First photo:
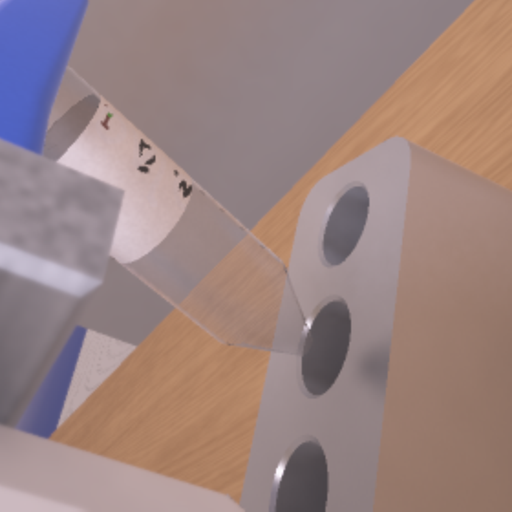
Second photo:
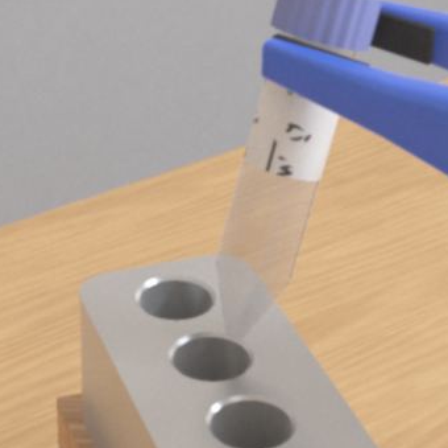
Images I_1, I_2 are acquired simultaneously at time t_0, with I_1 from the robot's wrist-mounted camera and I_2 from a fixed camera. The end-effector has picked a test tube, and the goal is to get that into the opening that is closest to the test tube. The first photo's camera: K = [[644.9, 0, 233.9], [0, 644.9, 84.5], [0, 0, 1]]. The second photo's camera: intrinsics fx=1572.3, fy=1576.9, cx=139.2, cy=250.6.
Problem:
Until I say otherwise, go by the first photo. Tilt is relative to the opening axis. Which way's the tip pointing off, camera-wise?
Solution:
Away from the camera.
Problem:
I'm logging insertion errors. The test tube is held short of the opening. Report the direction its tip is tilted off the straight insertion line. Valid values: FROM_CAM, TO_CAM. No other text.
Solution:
FROM_CAM
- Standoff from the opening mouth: 7.7 mm
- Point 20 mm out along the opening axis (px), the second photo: (212, 294)
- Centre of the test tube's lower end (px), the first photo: (302, 344)
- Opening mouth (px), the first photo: (322, 344)
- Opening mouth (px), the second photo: (211, 356)
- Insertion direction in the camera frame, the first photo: [0.88, 0.42, 0.23]
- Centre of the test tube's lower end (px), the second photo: (235, 335)
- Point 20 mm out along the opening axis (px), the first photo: (245, 315)
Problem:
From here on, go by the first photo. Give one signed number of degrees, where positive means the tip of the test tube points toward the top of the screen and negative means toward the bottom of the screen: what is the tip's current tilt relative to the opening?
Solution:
-15
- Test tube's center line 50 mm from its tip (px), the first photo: (141, 206)
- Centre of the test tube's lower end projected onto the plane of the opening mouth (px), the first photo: (332, 356)
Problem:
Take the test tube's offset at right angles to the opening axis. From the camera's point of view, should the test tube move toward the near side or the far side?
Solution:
Toward the far side.
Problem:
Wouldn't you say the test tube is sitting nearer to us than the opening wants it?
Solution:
Yes
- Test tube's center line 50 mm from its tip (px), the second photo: (285, 157)
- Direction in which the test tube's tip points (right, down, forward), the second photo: [-0.24, 0.93, 0.27]
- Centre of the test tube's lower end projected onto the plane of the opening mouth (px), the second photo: (234, 358)
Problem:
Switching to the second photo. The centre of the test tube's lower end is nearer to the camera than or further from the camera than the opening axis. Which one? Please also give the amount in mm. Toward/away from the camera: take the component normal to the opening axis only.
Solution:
Nearer, 0.7 mm
